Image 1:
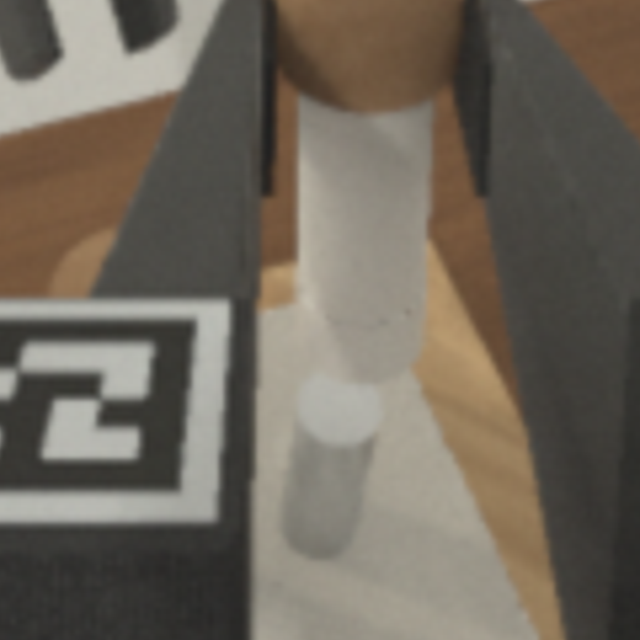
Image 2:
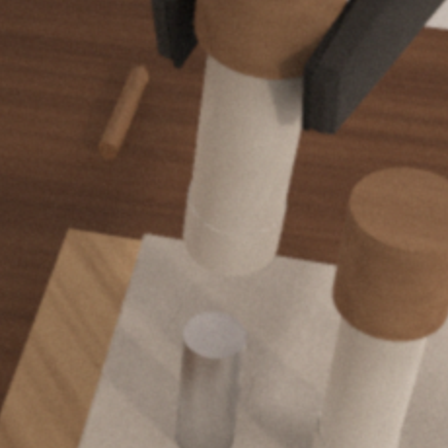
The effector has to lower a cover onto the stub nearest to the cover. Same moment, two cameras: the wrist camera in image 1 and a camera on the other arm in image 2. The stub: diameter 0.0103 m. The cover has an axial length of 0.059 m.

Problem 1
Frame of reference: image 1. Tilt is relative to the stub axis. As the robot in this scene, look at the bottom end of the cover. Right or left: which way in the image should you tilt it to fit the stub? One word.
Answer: left

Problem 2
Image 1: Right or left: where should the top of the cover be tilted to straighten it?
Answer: right

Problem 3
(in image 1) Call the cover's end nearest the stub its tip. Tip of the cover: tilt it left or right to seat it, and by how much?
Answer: Left by 6°

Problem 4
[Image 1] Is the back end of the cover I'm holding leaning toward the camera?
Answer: No.

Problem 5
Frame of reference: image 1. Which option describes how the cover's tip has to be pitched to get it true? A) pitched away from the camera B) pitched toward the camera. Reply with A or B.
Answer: A

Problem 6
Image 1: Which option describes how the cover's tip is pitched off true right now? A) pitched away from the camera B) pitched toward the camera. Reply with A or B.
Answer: B

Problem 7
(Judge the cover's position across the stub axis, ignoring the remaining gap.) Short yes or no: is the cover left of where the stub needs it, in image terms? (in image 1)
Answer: No

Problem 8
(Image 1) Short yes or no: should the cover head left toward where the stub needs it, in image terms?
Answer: Yes

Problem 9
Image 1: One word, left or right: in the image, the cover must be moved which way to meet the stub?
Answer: left

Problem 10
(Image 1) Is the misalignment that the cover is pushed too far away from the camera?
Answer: No
